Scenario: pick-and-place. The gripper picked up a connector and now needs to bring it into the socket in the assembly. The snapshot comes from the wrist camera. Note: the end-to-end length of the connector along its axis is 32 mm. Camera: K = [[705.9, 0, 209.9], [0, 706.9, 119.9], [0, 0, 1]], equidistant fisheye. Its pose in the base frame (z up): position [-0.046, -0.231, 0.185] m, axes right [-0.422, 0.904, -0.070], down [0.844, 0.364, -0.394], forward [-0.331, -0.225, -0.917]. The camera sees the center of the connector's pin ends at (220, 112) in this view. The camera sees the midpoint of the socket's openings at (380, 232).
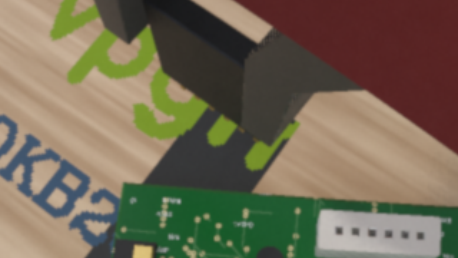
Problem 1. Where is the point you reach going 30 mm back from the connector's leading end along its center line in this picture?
(209, 34)

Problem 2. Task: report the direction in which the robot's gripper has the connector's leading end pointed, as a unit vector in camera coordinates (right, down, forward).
[0.07, 0.37, 0.92]

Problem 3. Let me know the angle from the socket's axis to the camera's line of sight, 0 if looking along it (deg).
16.9 degrees

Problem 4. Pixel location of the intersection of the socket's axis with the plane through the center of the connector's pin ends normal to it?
(400, 201)

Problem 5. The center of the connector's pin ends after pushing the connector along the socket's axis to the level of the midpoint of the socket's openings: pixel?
(226, 155)

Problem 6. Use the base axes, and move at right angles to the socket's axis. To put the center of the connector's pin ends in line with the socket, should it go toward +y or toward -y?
+y

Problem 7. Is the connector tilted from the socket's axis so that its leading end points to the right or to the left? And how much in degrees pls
left, 0.5 degrees

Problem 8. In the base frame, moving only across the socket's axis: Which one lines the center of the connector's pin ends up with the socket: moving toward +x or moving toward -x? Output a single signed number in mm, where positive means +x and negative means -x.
+2.9

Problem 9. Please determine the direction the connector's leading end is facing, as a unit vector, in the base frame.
[-0.02, -0.01, -1.00]

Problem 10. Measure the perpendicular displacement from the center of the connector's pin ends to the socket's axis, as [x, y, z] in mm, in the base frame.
[2.9, 36.9, 0.0]

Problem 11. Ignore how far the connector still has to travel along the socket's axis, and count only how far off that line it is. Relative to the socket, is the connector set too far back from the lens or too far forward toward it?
Too far back from the lens, 11.0 mm.

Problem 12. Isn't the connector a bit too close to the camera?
No

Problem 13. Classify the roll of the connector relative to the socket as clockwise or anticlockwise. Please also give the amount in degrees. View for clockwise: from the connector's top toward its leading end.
clockwise, 32.7 degrees
